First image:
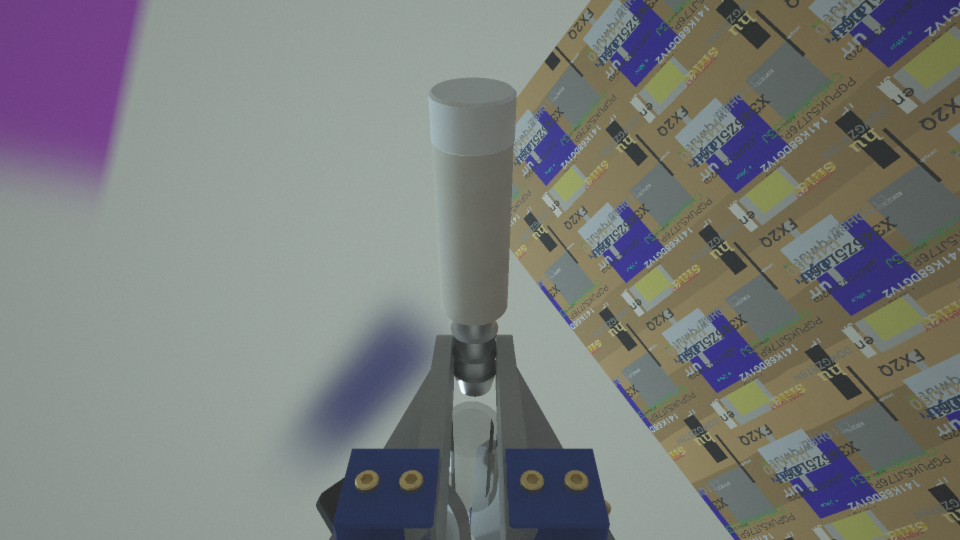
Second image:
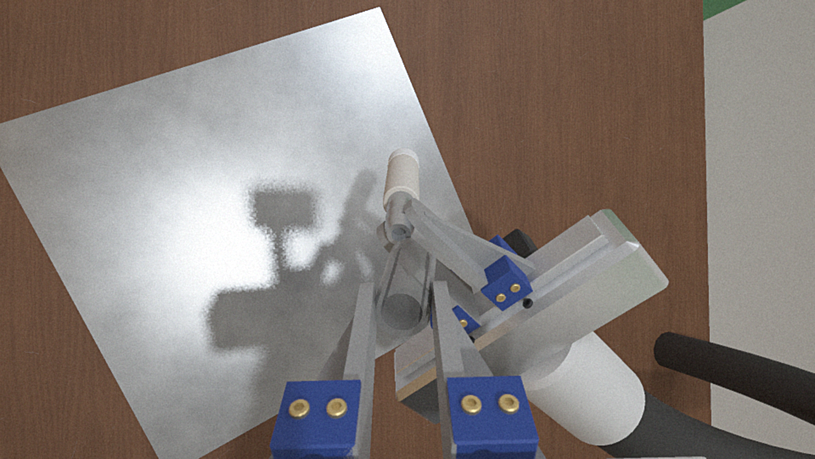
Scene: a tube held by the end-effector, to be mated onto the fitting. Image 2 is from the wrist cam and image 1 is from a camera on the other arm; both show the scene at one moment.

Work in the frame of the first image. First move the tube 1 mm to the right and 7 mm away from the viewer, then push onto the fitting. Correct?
Not yet. Tilt the tube's rear end 8.5° toward the viewer, pivoting on its leading end. Then make that move, and guide it straight on.
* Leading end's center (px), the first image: (471, 428)
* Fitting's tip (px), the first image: (474, 383)
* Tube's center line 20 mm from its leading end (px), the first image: (471, 459)
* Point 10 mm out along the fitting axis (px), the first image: (475, 405)
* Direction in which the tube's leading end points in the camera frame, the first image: [0.02, -0.71, -0.70]
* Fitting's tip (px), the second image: (398, 234)
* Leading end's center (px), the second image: (412, 258)
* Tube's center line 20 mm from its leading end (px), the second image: (407, 282)
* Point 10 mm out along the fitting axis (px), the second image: (398, 247)
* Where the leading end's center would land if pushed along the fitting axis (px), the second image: (412, 244)
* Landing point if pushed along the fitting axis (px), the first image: (471, 403)
